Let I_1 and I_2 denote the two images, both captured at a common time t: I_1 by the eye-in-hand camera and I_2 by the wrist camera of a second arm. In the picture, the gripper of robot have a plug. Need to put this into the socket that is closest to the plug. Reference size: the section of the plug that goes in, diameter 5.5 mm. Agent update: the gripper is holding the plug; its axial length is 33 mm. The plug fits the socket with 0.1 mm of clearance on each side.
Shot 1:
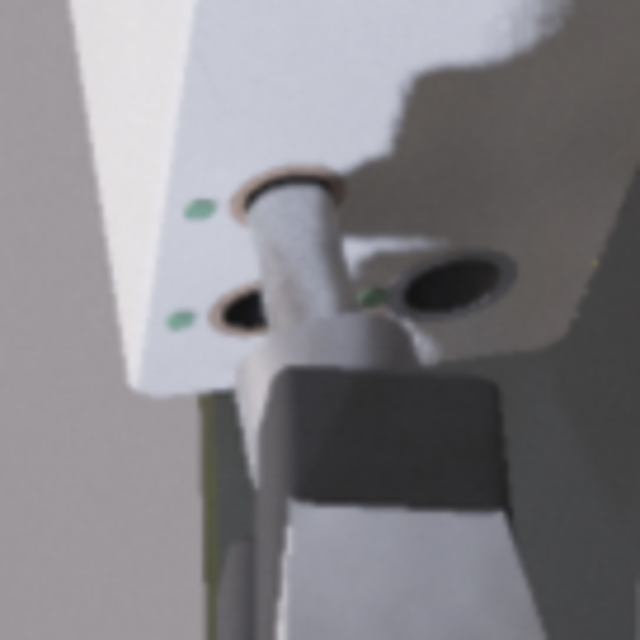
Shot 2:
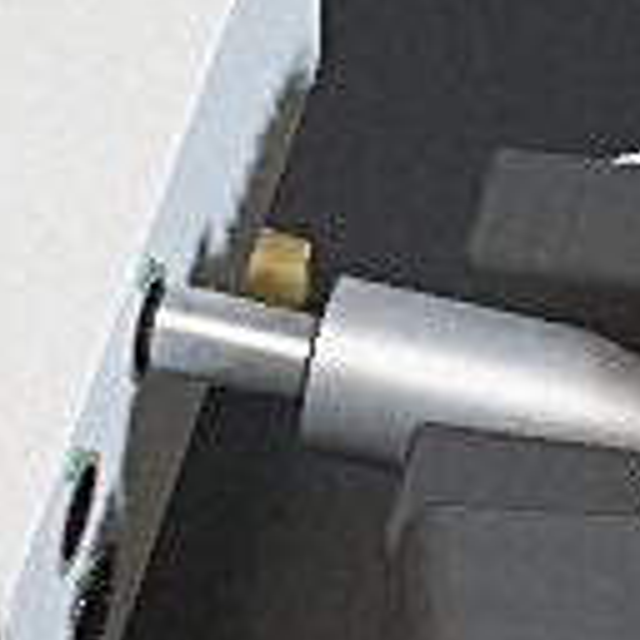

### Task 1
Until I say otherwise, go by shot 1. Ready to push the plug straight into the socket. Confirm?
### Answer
Yes. It's lined up and straight, so push it straight in.
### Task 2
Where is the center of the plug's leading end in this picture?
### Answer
[287, 199]
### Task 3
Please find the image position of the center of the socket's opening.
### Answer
[287, 197]
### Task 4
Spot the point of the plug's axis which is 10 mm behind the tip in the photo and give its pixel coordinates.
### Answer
[321, 346]
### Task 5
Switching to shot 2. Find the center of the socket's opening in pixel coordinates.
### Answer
[147, 323]
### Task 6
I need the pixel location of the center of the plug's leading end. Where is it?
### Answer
[150, 323]
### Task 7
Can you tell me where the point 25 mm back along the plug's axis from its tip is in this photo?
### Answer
[553, 416]
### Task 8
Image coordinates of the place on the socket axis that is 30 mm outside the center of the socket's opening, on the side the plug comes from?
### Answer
[633, 437]
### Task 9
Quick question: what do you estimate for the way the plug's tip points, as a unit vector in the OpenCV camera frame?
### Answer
[-0.96, -0.20, 0.19]
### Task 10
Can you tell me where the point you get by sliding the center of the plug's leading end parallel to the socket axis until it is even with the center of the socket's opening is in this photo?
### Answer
[147, 323]
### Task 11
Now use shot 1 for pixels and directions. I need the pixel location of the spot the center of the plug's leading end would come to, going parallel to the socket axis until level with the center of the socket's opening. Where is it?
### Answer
[287, 197]
